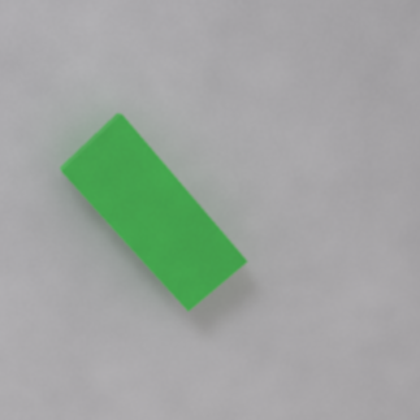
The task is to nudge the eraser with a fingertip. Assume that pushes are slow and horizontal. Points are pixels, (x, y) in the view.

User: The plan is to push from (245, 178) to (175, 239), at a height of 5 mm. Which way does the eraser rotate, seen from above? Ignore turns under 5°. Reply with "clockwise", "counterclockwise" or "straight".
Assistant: clockwise
